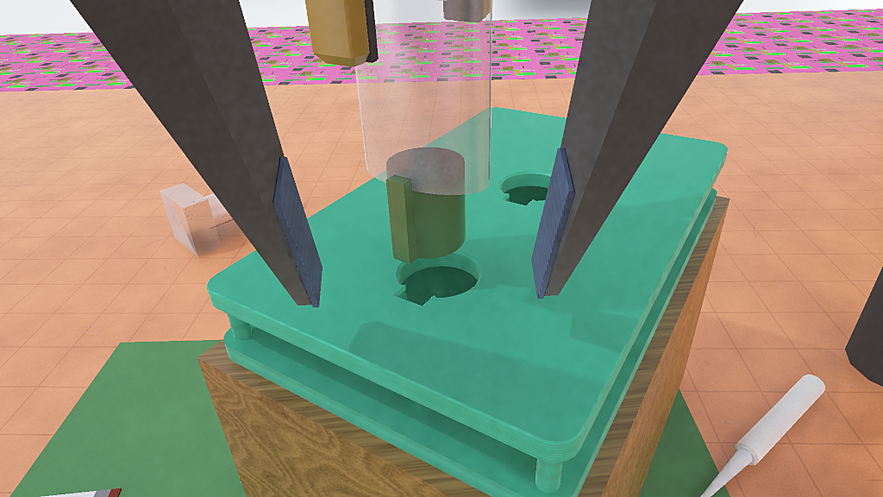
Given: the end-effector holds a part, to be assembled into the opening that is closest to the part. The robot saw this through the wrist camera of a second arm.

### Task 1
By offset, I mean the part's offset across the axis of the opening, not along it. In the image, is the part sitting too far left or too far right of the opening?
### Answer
Left

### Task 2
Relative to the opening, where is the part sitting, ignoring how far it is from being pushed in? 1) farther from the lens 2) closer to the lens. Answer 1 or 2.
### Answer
1
